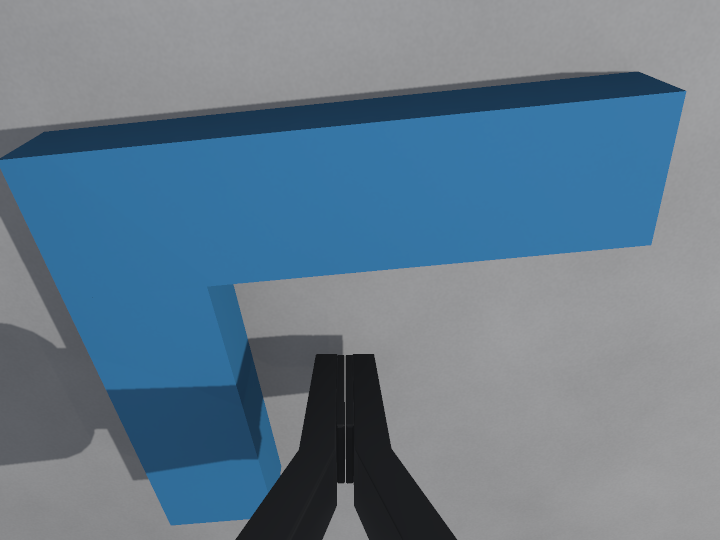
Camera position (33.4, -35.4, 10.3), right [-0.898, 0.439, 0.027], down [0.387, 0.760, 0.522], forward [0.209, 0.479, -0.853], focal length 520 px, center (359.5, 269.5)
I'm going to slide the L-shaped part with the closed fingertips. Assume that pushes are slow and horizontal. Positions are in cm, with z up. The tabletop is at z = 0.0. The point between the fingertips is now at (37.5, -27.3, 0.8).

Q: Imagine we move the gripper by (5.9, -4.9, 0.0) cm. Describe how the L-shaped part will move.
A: It slides, and turns clockwise by about 30° (seen from above).

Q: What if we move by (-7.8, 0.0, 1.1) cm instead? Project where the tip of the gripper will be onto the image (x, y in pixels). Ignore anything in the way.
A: (696, 285)

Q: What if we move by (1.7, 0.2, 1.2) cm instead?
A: (283, 449)

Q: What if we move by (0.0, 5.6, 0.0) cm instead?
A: (430, 506)
